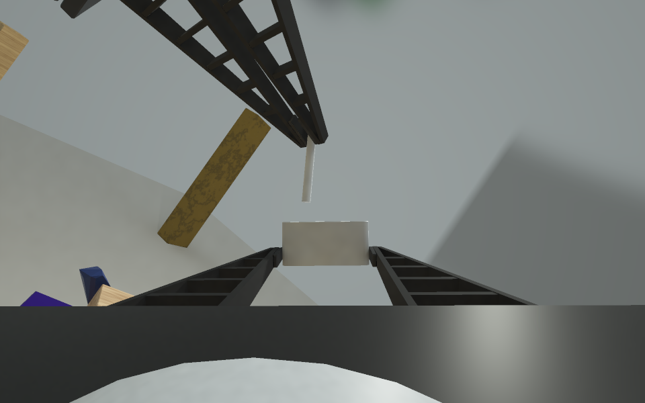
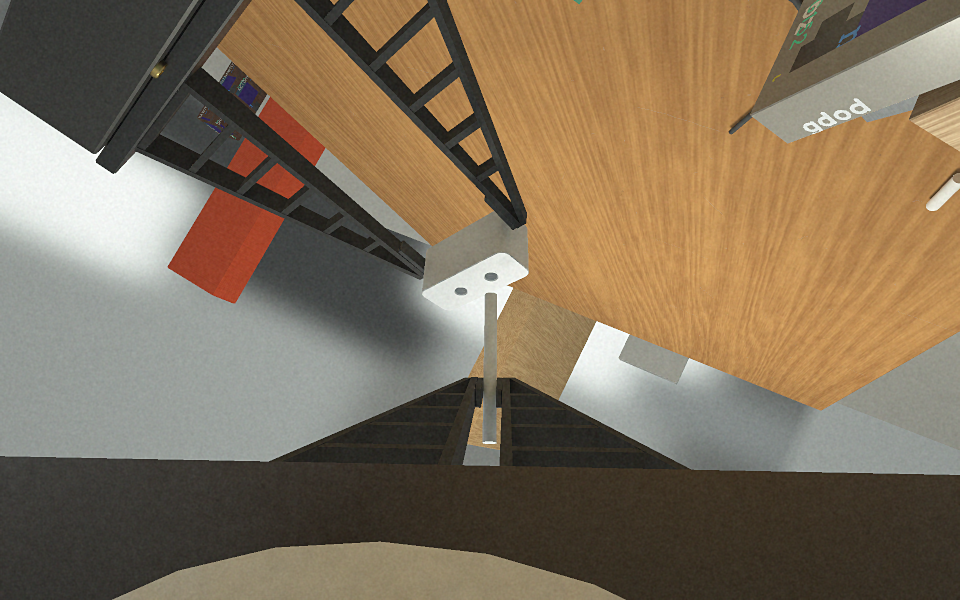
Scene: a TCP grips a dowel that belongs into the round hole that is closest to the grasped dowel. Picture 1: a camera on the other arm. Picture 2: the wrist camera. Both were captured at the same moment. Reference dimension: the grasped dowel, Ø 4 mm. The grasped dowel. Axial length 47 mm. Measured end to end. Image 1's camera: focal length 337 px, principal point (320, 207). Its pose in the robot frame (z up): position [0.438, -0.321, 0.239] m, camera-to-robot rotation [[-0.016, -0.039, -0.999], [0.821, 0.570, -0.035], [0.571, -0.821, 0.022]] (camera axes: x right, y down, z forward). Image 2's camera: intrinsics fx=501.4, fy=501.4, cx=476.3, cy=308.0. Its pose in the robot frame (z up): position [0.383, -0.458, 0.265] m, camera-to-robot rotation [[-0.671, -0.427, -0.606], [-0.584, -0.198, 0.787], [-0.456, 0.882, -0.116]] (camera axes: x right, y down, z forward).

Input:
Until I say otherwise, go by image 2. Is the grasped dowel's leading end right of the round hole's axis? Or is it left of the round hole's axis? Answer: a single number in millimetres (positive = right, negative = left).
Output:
0.0

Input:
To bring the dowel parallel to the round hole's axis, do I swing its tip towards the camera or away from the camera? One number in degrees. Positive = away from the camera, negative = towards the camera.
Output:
9

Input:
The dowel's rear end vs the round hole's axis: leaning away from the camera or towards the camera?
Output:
Away

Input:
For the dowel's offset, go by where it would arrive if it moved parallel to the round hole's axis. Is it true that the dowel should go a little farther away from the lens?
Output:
Yes

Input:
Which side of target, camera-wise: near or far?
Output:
Near.
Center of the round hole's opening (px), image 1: (309, 221)
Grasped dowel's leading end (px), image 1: (306, 202)
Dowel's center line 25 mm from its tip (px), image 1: (310, 149)
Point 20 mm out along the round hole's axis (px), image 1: (309, 178)
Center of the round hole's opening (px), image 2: (491, 277)
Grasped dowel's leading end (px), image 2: (490, 295)
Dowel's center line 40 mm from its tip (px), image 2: (489, 419)
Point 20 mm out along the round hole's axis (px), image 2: (490, 328)
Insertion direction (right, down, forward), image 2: [0.03, -0.83, 0.55]
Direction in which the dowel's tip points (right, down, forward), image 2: [0.02, -0.91, 0.42]
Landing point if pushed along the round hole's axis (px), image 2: (491, 273)
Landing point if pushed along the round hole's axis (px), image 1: (306, 221)
